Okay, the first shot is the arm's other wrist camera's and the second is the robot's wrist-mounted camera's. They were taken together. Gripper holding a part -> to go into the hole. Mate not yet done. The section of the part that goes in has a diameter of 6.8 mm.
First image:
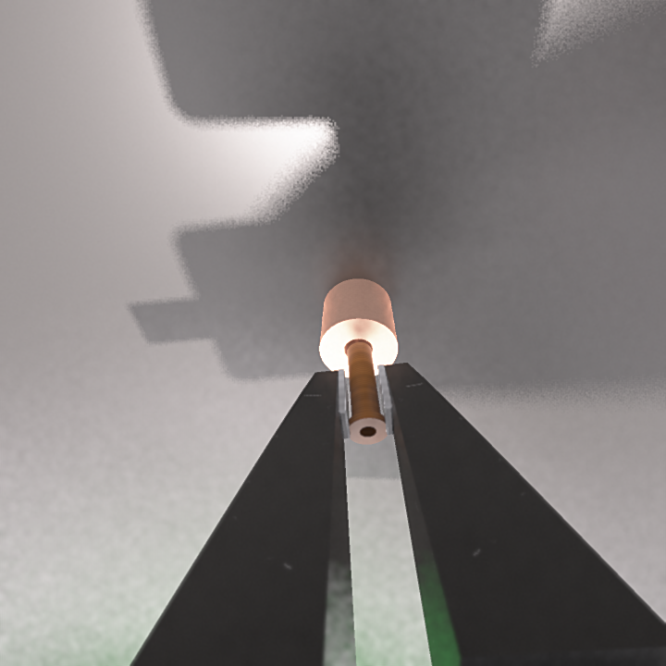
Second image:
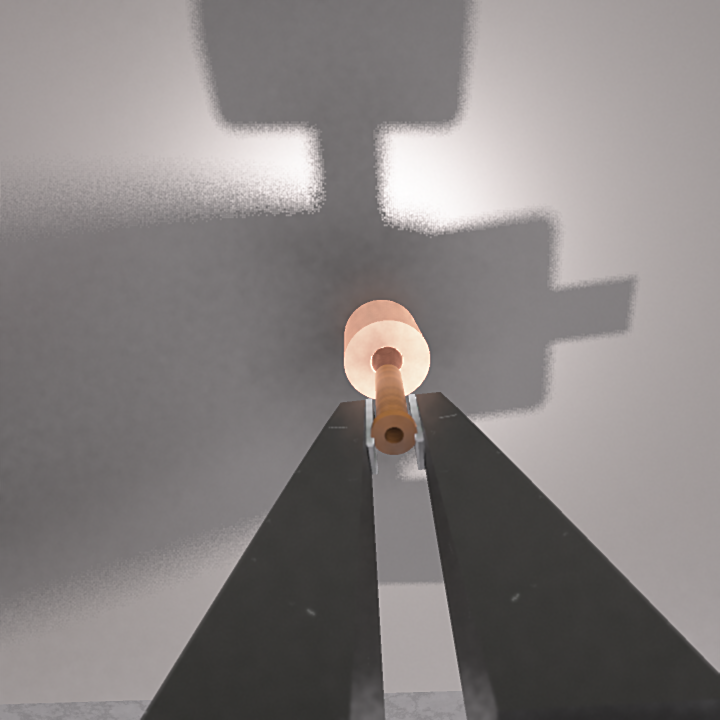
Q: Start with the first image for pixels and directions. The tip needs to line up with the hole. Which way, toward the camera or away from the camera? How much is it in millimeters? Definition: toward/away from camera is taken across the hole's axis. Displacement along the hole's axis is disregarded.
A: 2.6 mm away

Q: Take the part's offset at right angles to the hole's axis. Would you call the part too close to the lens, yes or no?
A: Yes

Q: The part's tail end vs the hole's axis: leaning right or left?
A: Right

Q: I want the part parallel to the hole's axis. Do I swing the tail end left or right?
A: Left

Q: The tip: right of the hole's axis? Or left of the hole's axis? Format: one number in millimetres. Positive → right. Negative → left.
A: 0.2
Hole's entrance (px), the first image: (358, 350)
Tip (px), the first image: (359, 351)
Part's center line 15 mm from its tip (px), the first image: (363, 390)
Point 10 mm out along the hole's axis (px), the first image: (359, 374)
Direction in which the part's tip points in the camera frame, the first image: [-0.02, -0.61, 0.79]
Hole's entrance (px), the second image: (387, 361)
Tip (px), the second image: (388, 376)
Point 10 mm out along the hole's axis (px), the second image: (390, 377)
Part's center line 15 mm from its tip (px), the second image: (391, 404)
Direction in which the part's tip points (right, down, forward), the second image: [0.02, -0.38, 0.92]
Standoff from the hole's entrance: 3.6 mm
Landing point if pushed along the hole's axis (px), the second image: (386, 370)
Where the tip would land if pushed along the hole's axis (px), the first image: (359, 343)
